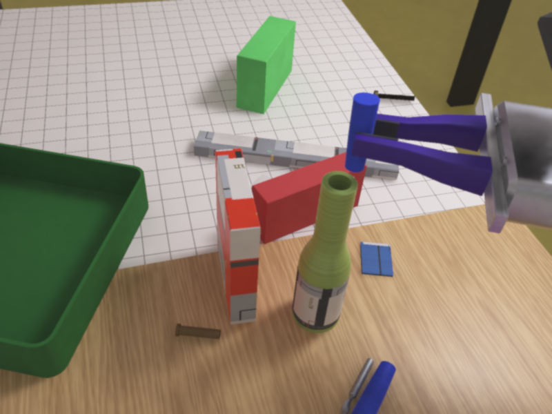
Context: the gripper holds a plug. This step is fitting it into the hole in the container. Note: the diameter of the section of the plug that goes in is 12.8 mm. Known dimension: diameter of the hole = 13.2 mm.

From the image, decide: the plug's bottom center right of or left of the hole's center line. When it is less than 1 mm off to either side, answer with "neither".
Right
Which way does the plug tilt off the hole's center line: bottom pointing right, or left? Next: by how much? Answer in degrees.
Right, 1 degree
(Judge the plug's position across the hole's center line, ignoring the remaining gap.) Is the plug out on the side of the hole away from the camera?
Yes
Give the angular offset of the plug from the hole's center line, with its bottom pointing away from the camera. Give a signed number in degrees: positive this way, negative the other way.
-5
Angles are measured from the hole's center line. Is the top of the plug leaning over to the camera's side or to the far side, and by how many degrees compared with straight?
To the far side, 5 degrees.
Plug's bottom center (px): (354, 166)
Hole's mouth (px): (339, 182)
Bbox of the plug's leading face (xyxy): [344, 161, 364, 172]
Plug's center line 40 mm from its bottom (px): (366, 101)
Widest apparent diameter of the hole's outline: 24 px
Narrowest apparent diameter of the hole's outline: 16 px
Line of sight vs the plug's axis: 56 degrees
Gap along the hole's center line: 7.4 mm
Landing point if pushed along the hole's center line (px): (352, 176)
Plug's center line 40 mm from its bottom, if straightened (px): (366, 105)
